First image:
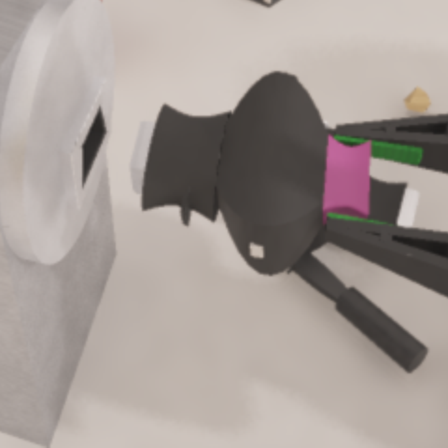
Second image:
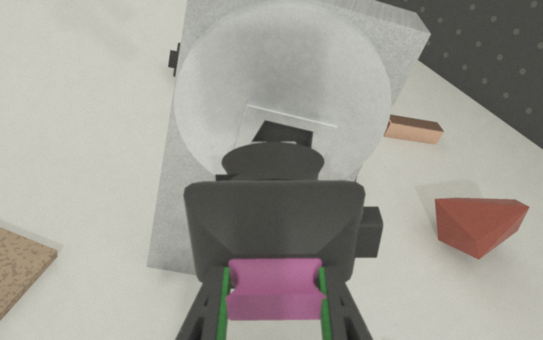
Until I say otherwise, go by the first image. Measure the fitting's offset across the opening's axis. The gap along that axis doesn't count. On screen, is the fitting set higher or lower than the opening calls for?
lower
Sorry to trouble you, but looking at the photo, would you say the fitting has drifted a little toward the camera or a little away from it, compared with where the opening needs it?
toward
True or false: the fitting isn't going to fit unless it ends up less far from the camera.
False
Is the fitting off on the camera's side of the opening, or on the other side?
the camera's side
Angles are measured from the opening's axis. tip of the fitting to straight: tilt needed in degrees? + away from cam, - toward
-2°
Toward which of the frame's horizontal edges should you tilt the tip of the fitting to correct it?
Toward the top edge
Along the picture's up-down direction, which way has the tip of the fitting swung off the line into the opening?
Downward
